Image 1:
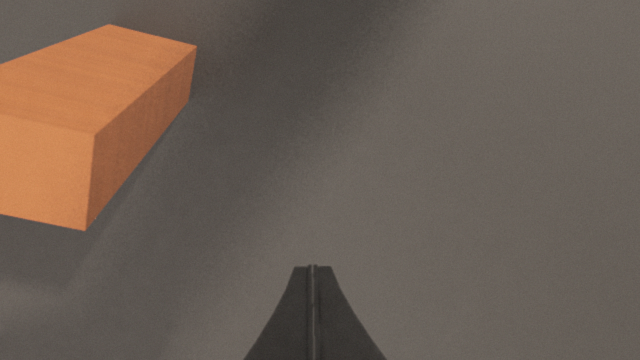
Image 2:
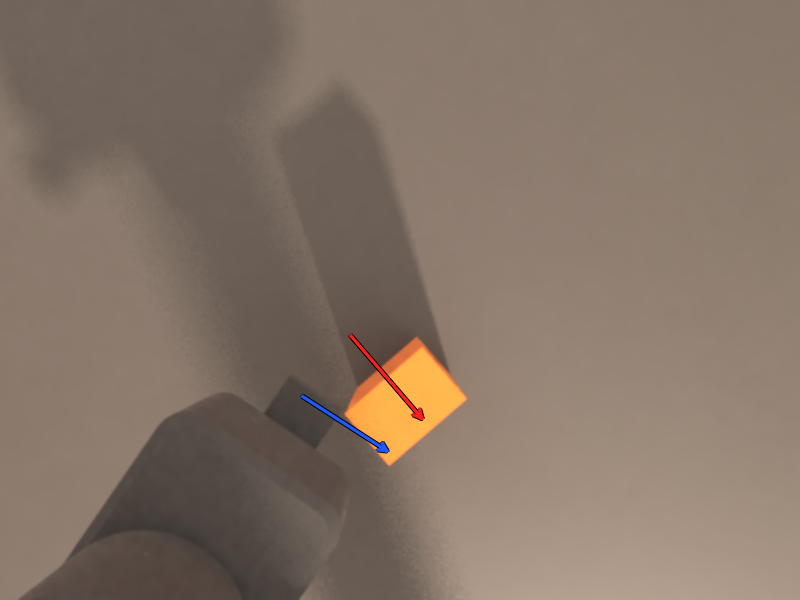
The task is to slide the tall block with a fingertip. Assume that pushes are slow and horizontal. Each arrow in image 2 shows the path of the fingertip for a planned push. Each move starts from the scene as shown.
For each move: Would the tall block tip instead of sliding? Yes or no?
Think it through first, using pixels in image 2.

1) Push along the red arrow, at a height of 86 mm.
Center of mass: [404, 392]
Path: [350, 335] to [421, 418]
The push is 86 mm up, and the edge of the base is 11 mm past the center of mass.
Tipping takes table friction over about 0.1, and most tables have more.
Answer: Yes

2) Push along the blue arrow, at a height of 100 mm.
Center of mass: [404, 392]
Path: [302, 396] to [386, 450]
The push is 100 mm up, and the edge of the base is 17 mm past the center of mass.
Tipping takes table friction over about 0.2, and most tables have more.
Answer: Yes
